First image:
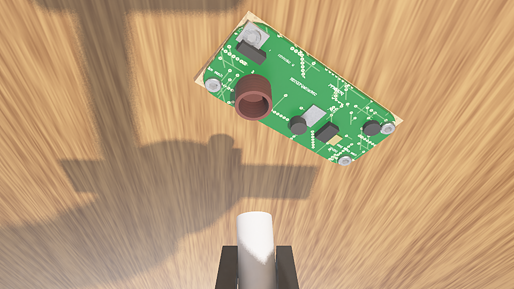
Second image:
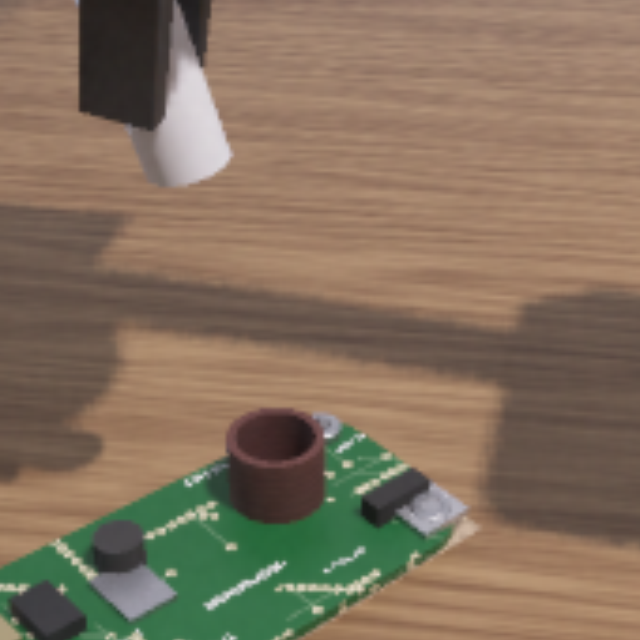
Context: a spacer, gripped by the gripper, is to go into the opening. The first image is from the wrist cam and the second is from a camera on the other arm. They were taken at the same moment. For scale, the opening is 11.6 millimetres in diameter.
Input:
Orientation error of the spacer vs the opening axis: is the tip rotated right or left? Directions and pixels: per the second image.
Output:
right
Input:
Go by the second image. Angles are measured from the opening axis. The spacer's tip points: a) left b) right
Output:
b
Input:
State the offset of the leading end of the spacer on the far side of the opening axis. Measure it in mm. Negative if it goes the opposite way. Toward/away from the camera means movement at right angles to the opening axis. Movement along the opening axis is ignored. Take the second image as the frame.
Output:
+3.6
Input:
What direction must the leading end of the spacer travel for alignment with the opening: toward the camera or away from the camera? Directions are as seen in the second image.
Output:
toward
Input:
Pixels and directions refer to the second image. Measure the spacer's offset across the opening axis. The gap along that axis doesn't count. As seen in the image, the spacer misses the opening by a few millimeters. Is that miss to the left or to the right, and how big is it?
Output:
To the left, 9.7 mm
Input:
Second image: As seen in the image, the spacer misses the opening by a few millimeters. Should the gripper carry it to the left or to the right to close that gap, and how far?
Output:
To the right, 9.7 mm
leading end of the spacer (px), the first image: (254, 217)
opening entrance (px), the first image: (253, 106)
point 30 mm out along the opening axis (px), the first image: (254, 165)
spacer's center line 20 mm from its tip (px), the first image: (257, 284)
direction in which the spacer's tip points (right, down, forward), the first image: [-0.05, -0.86, 0.50]
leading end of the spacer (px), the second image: (188, 164)
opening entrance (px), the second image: (275, 436)
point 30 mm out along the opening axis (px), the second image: (269, 263)
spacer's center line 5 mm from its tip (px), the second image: (175, 129)
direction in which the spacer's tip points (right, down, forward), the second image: [0.17, 0.76, 0.62]
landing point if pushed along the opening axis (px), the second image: (207, 424)
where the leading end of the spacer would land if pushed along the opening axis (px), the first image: (252, 126)
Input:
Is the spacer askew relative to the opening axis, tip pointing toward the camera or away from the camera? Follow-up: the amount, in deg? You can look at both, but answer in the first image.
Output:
toward, 15°
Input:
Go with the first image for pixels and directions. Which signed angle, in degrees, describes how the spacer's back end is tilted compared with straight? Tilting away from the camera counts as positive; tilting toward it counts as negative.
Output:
+15°
